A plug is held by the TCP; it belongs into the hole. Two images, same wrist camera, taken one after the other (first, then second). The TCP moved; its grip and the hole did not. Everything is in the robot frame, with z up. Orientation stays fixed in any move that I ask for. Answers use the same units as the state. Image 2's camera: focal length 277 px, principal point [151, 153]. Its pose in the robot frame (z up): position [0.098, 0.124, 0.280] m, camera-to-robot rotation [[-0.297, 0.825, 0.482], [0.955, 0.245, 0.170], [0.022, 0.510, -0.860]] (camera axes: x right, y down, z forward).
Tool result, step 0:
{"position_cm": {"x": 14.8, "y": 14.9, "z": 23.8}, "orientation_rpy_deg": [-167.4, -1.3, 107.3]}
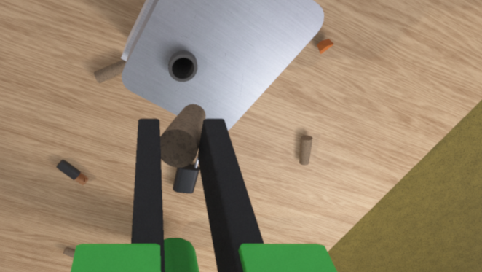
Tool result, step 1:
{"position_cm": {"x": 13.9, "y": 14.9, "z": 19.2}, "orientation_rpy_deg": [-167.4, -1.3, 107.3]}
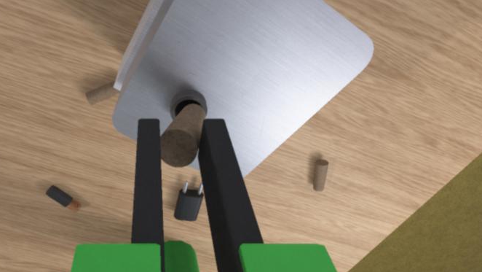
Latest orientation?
[-167.4, -1.3, 107.3]
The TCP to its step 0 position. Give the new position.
{"x": 14.8, "y": 14.9, "z": 23.8}
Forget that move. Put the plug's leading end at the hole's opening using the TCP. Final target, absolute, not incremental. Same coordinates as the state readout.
{"x": 13.9, "y": 14.7, "z": 18.9}
